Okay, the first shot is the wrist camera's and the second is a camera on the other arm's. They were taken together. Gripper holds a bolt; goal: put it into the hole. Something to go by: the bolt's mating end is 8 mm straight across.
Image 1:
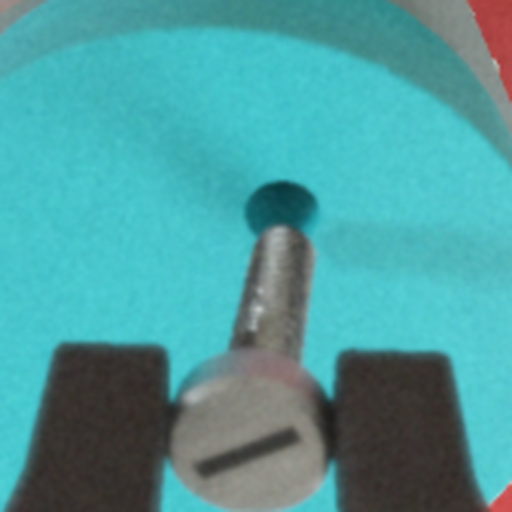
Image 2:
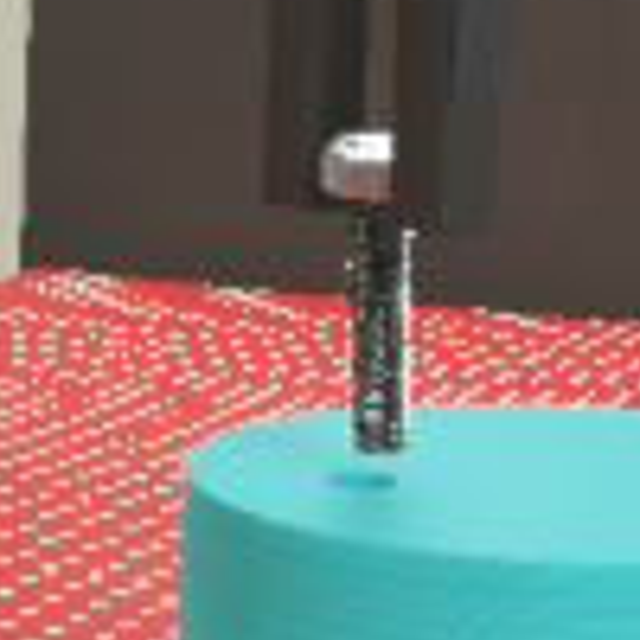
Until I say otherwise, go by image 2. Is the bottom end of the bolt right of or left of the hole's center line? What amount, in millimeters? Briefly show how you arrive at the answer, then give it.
Tip at [379, 446], hole at [361, 480]
Gap along the axis ≈ 4.3 mm
Pushed straight in, it lands at [378, 477]
Its miss has a component of 16.9 px right
Scale that way ≈ 7.55 px/mm
Offset = 16.9 / 7.55 = 2.2 mm
Answer: Right, 2.2 mm

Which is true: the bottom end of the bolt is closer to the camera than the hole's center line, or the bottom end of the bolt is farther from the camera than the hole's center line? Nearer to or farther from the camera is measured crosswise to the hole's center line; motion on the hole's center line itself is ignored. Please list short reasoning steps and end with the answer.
Image 2: tip at [379, 446], hole at [361, 480]
Image 1: tip at [283, 253], hole at [282, 213]
Let g be the gap along the axis, d the offset away from image 2's camera, and s the offset to the right in image 2
s ≈ 2.2 mm
In image 2 it looks 4.7 mm out along the axis: 0.98 g + 0.22 d = 4.7
In image 1 it looks 0.2 mm across the axis (right is positive): 0.74 d - 0.68 s = 0.2
Solving: g = 4.3 mm, d = 2.3 mm
Answer: Farther

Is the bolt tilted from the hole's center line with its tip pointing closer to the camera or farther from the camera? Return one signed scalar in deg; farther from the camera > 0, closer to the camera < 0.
8

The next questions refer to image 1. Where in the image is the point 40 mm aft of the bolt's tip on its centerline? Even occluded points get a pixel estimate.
[248, 445]

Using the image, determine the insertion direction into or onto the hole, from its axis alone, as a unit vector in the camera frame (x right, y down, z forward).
[-0.08, -0.69, 0.72]

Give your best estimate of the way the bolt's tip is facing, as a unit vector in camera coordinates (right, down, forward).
[0.00, -0.60, 0.80]

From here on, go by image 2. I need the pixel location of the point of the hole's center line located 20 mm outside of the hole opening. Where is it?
[367, 332]

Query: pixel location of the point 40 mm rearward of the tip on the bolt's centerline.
[381, 155]

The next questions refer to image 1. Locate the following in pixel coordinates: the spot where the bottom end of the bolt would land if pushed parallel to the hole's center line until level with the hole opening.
[283, 235]
